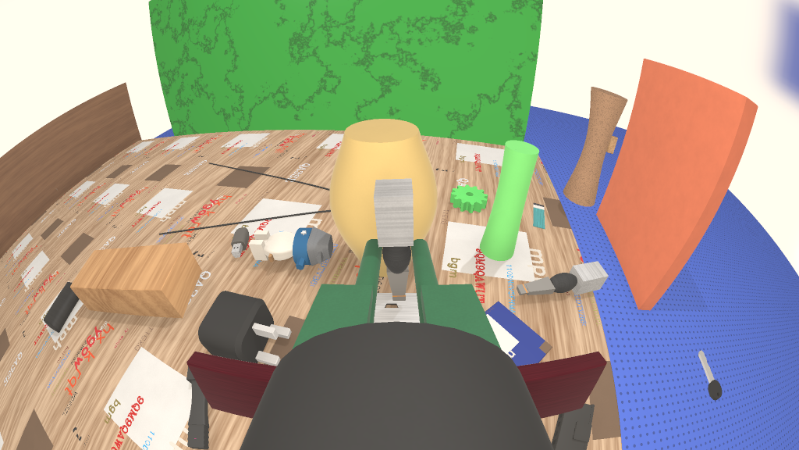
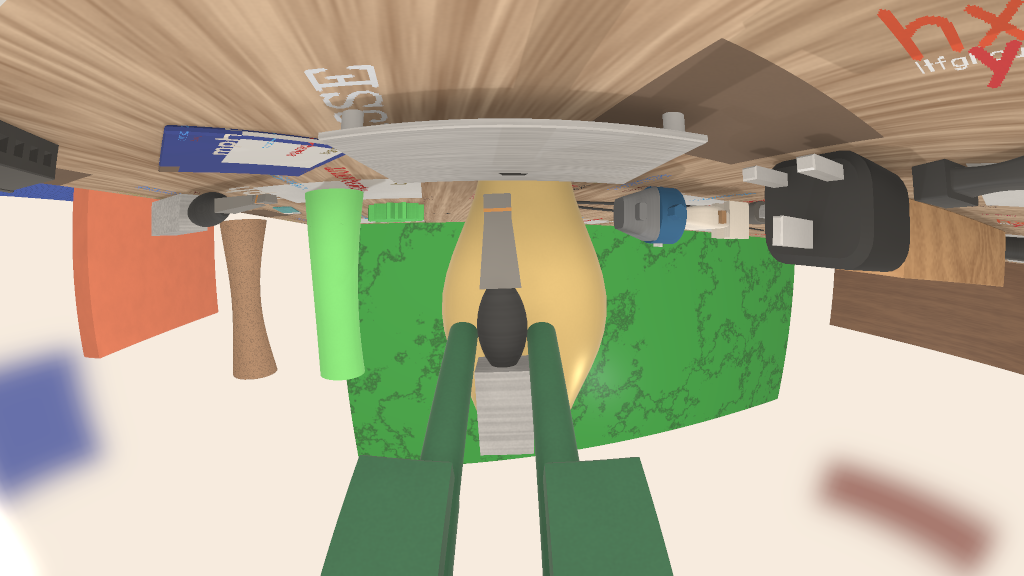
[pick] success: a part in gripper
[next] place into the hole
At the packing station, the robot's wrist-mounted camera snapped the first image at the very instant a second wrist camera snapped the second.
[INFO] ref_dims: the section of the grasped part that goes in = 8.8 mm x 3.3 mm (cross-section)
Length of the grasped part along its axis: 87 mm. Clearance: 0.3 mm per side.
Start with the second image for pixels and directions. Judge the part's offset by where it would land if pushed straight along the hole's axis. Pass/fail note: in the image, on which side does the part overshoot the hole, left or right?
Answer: Left
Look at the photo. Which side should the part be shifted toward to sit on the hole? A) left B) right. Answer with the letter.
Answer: B
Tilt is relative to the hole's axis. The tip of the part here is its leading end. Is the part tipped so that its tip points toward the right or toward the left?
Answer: Its tip points toward the left.
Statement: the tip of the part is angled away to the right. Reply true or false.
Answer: false
